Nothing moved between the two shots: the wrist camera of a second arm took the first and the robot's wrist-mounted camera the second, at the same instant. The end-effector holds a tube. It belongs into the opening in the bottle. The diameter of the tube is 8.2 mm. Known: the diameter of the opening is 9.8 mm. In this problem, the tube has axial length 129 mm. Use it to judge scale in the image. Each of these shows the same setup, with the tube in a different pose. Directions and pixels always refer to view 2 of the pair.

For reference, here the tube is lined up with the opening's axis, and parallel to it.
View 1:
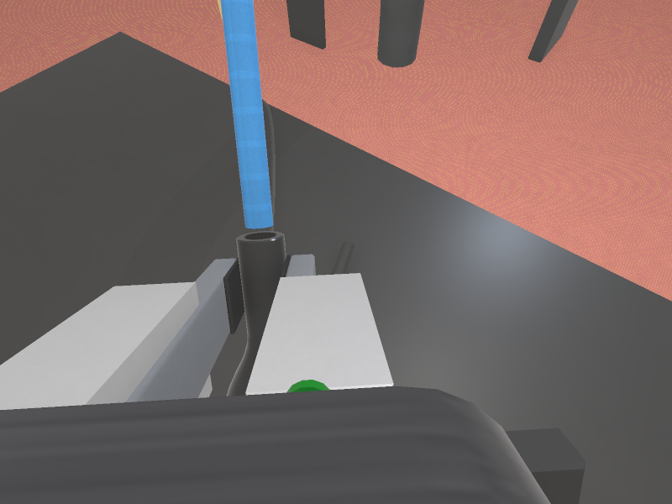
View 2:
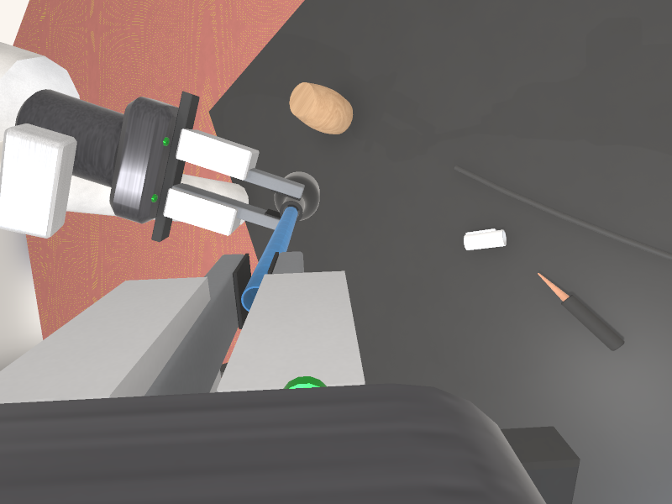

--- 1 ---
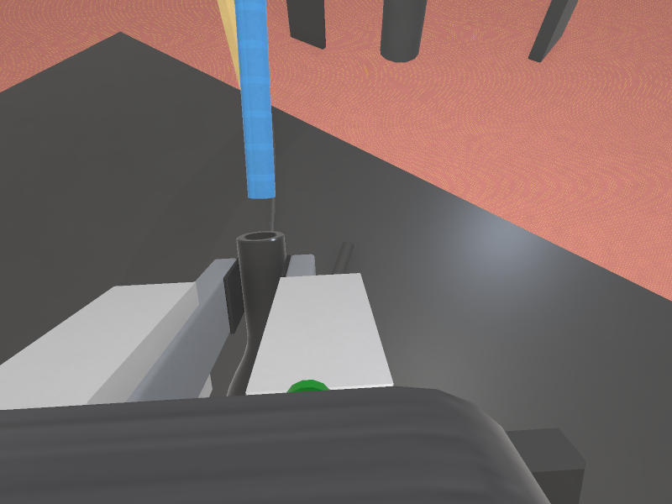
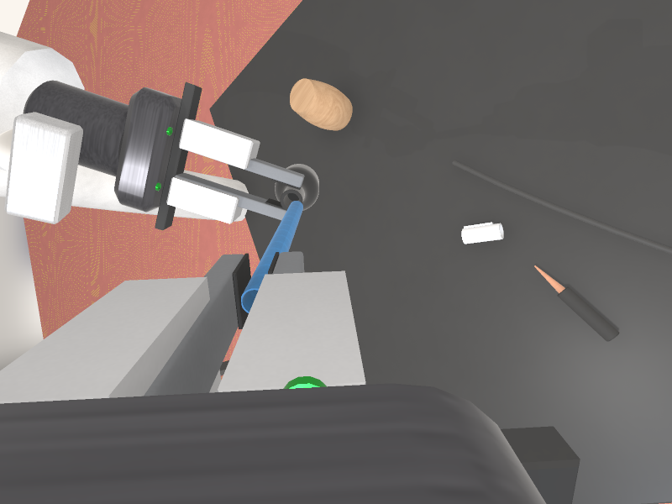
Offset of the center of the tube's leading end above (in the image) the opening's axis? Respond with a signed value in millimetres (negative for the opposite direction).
-2.2

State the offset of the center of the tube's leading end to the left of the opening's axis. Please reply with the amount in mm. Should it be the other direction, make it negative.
-3.7

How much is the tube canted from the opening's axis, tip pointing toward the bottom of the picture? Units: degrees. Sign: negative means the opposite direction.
-2
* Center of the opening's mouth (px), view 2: (291, 200)
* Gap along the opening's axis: 11.1 mm
